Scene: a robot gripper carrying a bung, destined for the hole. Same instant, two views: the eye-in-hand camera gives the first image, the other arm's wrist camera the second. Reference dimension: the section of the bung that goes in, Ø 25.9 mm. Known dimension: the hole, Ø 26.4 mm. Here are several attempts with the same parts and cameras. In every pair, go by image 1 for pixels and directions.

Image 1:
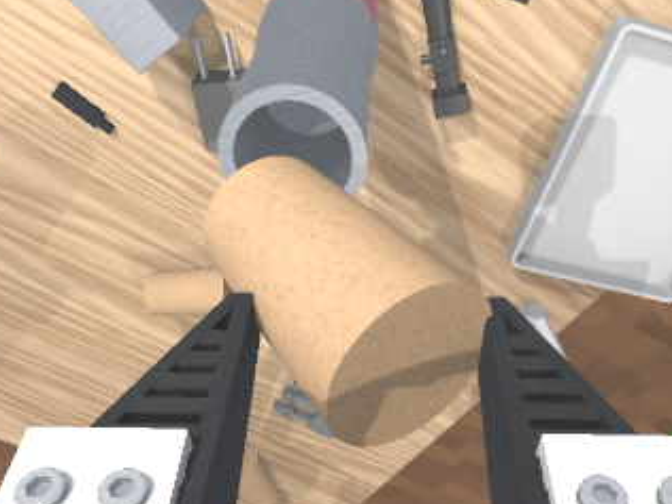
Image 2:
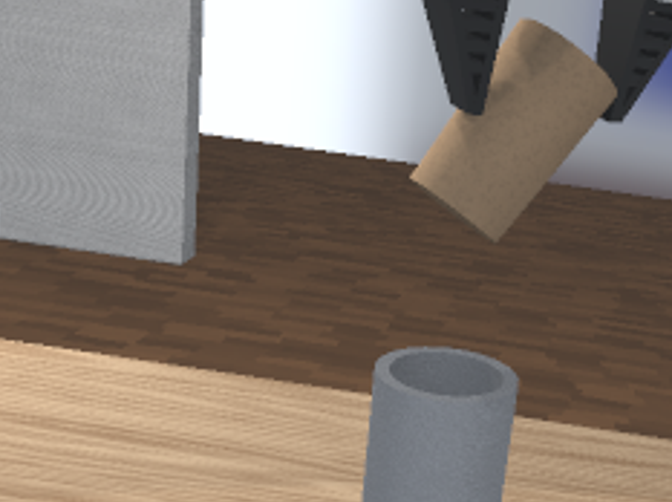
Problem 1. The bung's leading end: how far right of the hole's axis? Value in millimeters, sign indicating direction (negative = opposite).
-1.8
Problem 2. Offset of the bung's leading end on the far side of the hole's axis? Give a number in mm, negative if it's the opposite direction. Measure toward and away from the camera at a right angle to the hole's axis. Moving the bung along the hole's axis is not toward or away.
-5.7
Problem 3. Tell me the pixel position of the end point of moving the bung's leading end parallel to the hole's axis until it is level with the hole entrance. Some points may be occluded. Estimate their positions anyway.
(290, 133)

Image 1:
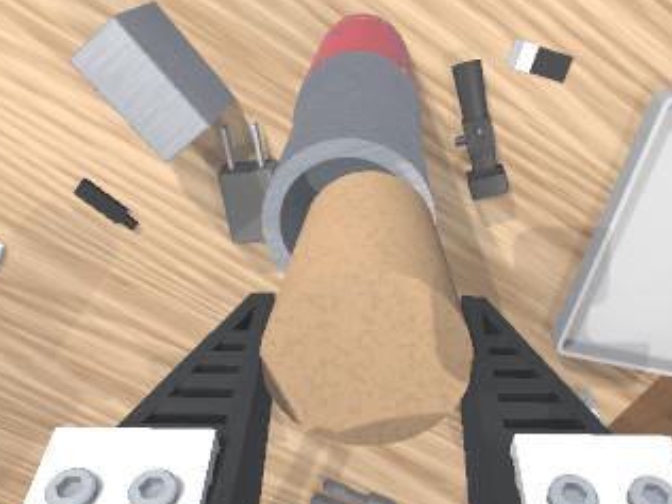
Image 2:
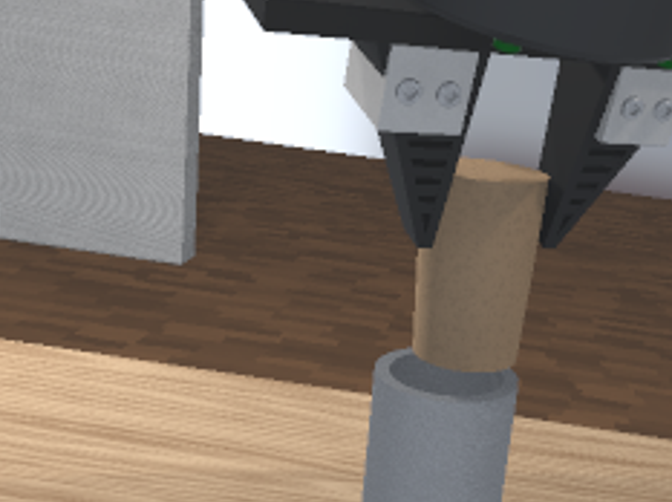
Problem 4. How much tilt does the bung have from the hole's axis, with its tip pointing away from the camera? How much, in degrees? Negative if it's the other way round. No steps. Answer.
1
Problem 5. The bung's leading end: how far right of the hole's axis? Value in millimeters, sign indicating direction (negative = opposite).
4.0
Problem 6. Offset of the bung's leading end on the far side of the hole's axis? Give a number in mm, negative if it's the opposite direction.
-0.3
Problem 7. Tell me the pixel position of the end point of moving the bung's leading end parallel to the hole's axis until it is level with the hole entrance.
(369, 225)

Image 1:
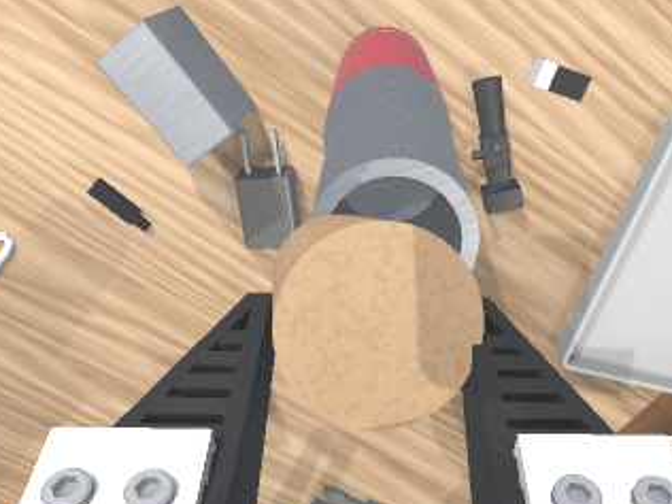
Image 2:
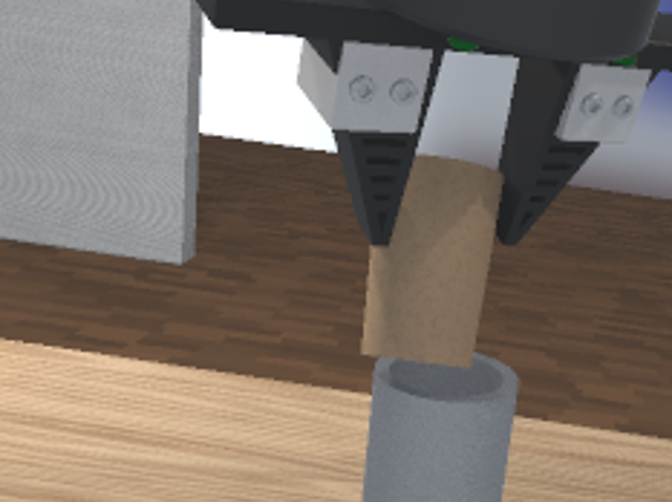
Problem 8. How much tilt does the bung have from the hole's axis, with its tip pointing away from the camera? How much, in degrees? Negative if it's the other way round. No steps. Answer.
18
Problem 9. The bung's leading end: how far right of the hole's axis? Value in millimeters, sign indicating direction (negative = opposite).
-10.6
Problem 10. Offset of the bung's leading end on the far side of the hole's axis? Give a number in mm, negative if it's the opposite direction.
5.3
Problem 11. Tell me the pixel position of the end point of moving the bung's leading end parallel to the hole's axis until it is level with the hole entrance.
(338, 265)

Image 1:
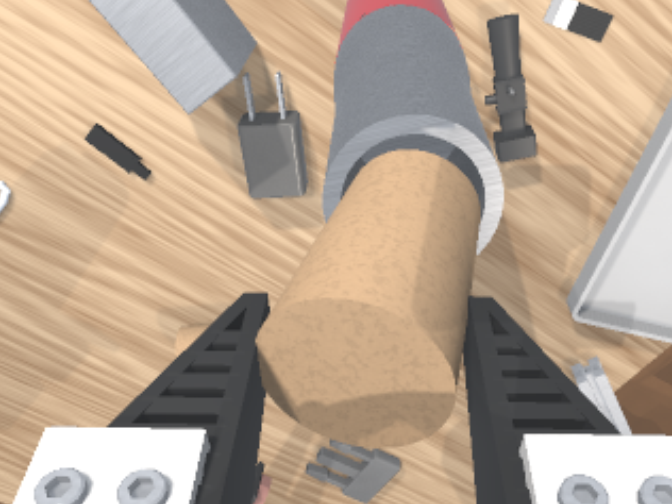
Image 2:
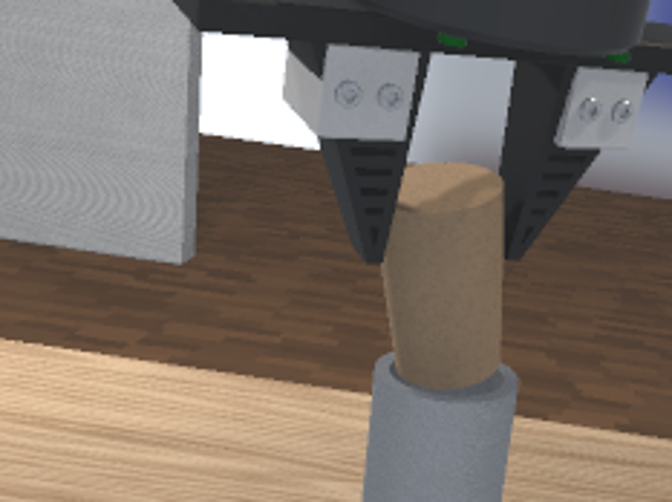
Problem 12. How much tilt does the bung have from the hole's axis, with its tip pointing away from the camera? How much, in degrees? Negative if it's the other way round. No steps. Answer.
-4
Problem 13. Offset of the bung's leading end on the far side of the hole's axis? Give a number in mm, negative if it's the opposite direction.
-0.1
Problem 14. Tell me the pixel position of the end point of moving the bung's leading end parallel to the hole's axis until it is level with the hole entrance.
(412, 204)

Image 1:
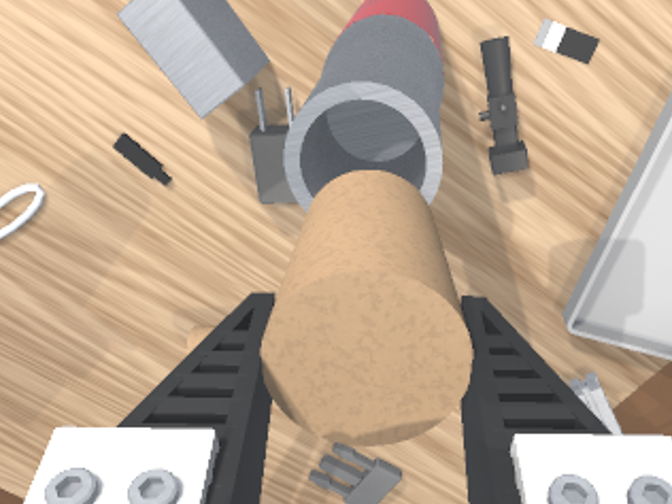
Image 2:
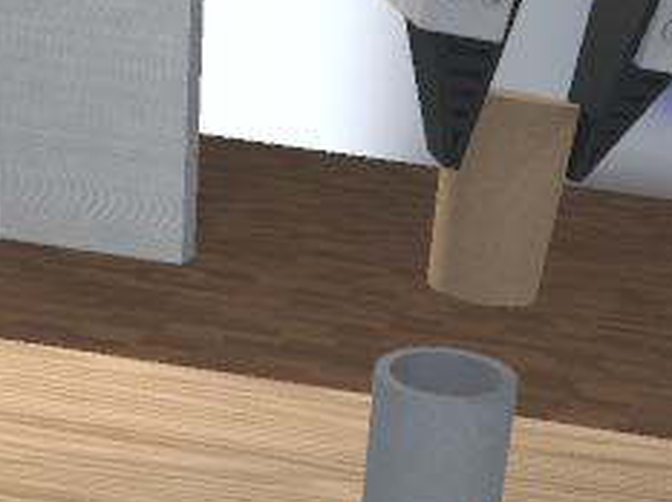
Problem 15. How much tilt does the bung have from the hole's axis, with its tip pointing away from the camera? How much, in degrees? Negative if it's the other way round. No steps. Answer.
1
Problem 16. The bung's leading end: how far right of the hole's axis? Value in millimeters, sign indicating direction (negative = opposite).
4.0
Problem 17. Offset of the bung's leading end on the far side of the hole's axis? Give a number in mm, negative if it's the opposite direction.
4.9
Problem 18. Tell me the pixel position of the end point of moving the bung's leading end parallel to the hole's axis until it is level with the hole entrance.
(377, 190)
